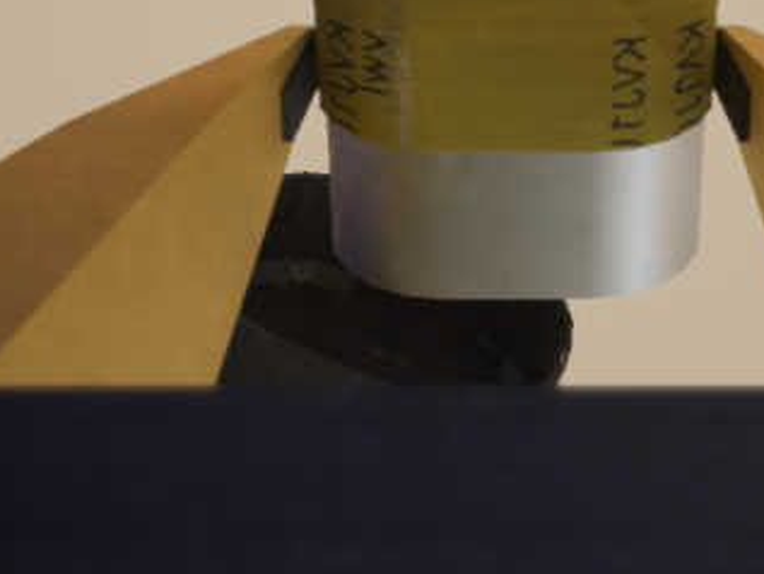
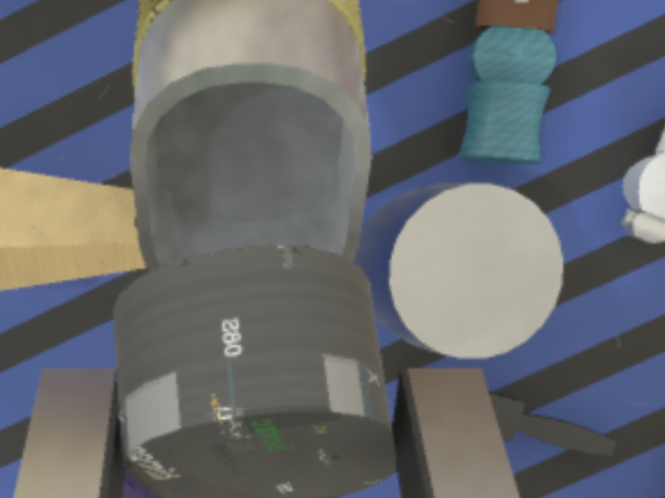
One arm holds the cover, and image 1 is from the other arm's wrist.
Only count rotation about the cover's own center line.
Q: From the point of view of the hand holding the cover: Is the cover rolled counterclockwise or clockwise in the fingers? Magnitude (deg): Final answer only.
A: counterclockwise, 11.5 degrees
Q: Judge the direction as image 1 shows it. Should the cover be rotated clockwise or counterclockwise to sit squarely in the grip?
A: counterclockwise
